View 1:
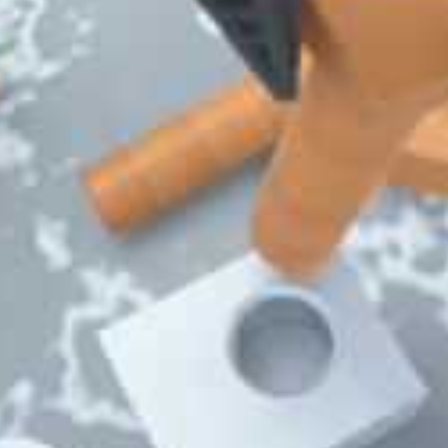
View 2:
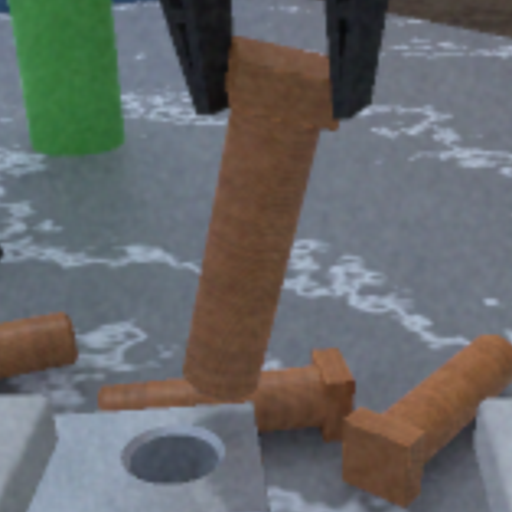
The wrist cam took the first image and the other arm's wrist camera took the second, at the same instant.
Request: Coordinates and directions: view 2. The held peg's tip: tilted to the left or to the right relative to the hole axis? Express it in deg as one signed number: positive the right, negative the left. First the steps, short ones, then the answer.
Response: Tip at [219, 381]
50 mm back along its center line: [260, 192]
If it were straight, that would be at [209, 183]
The difference has a component of 49.3 px to the right
At about 4.56 px/mm, that's 49.3 / 4.56 = 10.8 mm
Its rear end leans asin(10.8 / 50) = 12° that way, so its tip points to the left
=> -12
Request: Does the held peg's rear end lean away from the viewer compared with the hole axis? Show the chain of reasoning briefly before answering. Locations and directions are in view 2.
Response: If it were straight, the held peg would be seen about 60° from end-on
It's seen about 57° from end-on
Its rear end leans 60 - 57 = 3° toward the viewer, so its tip points away from the viewer
=> No
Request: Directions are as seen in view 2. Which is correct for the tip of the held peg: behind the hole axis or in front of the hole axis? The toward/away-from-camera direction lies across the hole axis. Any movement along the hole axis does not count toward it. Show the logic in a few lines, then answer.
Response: View 2: tip at [219, 381], hole at [173, 453]
View 1: tip at [292, 233], hole at [282, 340]
Let g be the gap along the axis, d the offset away from view 2's camera, and s the offset to the right in view 2
s ≈ 12.4 mm
In view 2 it looks 16.6 mm out along the axis: 0.82 g + 0.57 d - 0.02 s = 16.6
In view 1 it looks 21.8 mm out along the axis: 0.23 g + 0.92 d + 0.32 s = 21.8
Solving: g = 8.6 mm, d = 17.2 mm
=> Behind
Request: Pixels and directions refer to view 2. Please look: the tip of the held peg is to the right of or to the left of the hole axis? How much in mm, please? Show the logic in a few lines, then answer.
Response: Tip at [219, 381], hole at [173, 453]
Gap along the axis ≈ 8.7 mm
Pushed straight in, it lands at [221, 411]
Its miss has a component of 50.4 px to the right
Scale that way ≈ 4.06 px/mm
Offset = 50.4 / 4.06 = 12.4 mm
=> Right, 12.4 mm
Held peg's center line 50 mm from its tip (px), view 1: [352, 117]
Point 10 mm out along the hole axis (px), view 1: [280, 329]
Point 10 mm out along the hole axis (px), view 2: [170, 417]
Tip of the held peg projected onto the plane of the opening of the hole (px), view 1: [293, 246]
